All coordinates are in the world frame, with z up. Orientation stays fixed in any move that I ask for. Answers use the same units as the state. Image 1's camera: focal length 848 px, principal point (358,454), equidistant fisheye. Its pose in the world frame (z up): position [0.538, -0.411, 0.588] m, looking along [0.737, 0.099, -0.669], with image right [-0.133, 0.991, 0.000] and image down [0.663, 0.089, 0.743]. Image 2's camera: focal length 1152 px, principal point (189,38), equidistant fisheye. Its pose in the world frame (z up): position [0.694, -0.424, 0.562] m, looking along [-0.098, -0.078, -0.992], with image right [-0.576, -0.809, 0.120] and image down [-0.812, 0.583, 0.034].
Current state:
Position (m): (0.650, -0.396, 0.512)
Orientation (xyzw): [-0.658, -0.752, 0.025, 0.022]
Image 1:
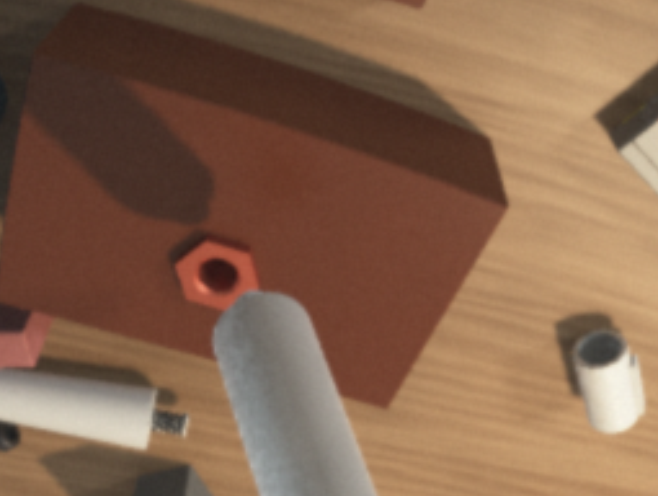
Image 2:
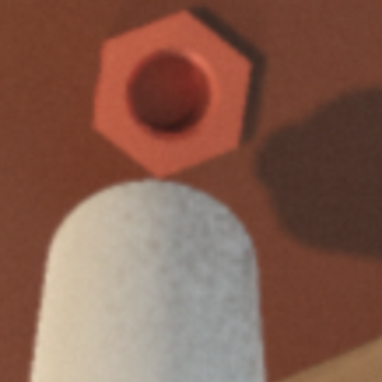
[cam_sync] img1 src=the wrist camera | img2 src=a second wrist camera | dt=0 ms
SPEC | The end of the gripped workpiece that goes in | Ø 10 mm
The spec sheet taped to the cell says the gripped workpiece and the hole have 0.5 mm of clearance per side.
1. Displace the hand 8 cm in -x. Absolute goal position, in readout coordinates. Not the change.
(0.570, -0.396, 0.512)
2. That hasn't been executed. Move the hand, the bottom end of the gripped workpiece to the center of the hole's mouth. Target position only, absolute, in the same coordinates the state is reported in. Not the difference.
(0.658, -0.407, 0.490)
